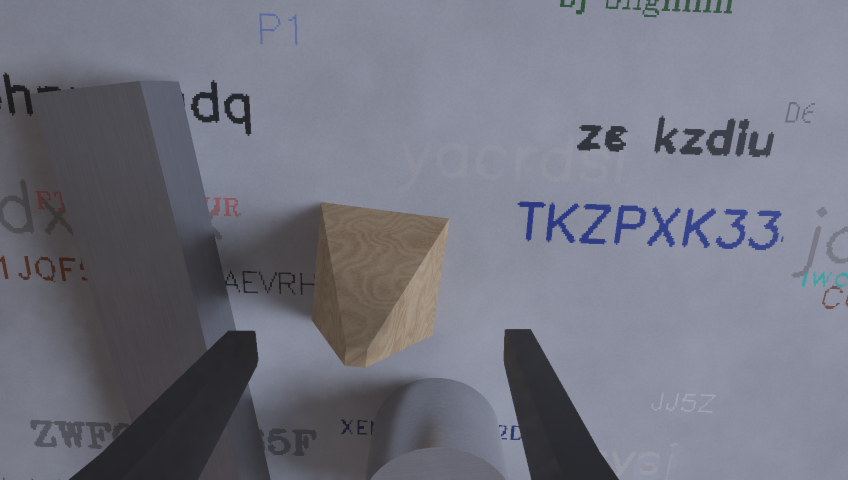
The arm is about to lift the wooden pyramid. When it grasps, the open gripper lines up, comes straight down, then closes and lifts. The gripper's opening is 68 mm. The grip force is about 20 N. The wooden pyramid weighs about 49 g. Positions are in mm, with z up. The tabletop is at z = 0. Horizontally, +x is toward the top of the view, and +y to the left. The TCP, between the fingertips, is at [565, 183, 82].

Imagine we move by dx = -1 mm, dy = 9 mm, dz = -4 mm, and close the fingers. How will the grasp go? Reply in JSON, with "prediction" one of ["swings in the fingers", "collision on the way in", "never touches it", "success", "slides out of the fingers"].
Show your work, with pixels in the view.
Open fingertips: [230, 340] and [469, 339]
Their height above the table: 78 mm
Way in: clear.
Between the pads: nothing. They close 3 mm short of it.
Answer: {"prediction": "never touches it"}

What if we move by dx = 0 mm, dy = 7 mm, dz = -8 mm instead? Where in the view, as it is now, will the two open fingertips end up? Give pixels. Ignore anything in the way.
[242, 333] and [476, 332]

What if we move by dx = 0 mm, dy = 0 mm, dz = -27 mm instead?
[282, 305] and [492, 304]

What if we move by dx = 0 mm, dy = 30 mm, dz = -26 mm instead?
[187, 307] and [398, 306]

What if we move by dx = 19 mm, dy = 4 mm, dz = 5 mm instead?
[226, 288] and [492, 286]

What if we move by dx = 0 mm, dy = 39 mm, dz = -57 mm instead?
[200, 274] and [380, 273]

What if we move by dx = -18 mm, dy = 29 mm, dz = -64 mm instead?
[236, 310] and [406, 309]

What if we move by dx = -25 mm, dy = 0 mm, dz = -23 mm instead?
[284, 382] and [491, 381]

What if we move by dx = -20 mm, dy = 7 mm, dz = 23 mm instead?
[206, 463] and [483, 462]
